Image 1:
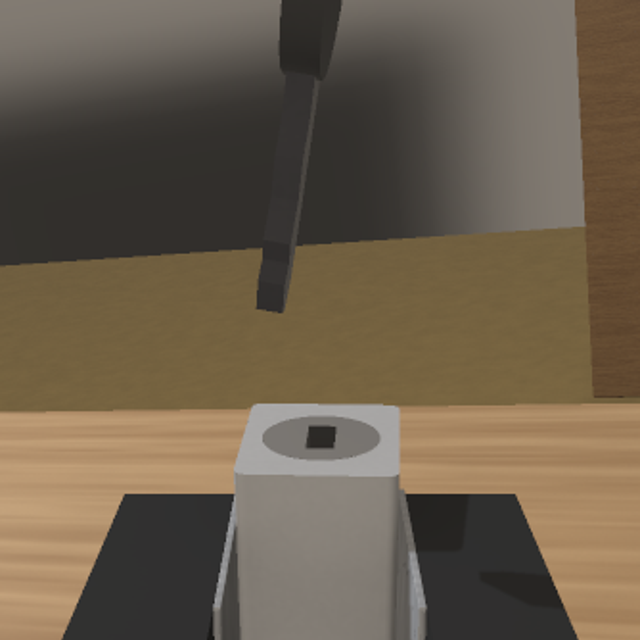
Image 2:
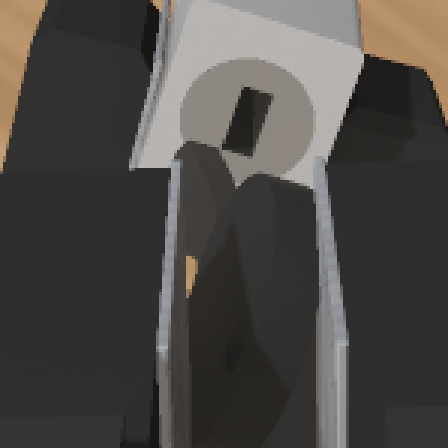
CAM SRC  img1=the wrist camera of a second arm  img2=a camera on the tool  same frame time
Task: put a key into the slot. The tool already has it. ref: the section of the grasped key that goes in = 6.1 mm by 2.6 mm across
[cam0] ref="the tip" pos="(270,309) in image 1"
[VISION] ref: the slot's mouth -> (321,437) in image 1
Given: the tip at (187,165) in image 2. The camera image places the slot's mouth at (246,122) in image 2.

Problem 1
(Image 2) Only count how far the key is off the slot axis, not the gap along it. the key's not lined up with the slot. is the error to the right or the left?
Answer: to the left

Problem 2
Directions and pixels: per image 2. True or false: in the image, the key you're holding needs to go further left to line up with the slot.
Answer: False

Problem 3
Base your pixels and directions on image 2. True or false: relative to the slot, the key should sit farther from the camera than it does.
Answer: True

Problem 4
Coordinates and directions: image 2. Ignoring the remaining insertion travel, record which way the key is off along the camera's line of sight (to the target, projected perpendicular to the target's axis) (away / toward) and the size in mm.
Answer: Toward, 0.9 mm

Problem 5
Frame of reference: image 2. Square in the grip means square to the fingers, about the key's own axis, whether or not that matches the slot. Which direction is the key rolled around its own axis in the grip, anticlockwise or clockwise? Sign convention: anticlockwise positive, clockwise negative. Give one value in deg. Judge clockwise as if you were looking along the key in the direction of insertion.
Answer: -21

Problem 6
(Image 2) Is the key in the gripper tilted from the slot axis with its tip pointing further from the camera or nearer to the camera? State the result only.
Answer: Further
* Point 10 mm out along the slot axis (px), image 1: (320,341)
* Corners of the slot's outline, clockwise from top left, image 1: (309,425), (336,426), (334,449), (305,449)
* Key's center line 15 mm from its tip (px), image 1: (293,148)
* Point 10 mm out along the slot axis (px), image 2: (244,166)
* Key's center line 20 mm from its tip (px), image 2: (222,256)
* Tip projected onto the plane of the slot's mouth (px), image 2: (194,107)
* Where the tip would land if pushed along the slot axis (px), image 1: (273,437)
